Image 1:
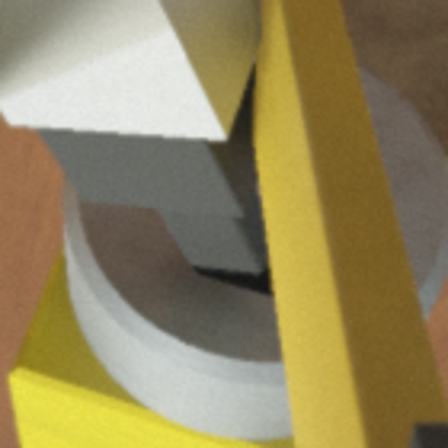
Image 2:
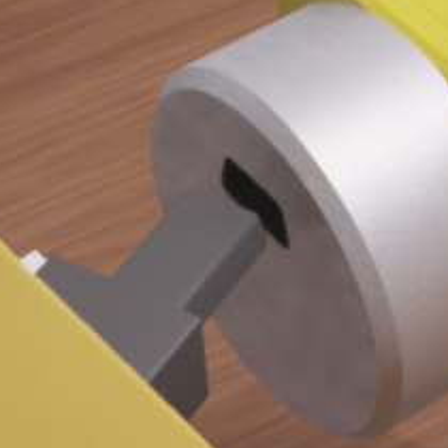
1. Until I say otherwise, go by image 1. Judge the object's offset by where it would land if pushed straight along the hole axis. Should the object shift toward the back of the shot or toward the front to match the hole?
Toward the back

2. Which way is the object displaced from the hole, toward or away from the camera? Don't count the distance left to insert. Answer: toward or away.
toward

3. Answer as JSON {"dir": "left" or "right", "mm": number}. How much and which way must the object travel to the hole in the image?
{"dir": "right", "mm": 1.4}

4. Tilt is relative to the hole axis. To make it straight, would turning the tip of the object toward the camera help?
No

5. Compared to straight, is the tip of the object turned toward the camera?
Yes

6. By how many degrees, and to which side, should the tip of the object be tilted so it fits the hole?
22° to the left

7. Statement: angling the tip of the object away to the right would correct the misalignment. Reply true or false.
false

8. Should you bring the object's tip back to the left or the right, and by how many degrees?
The left, 22°
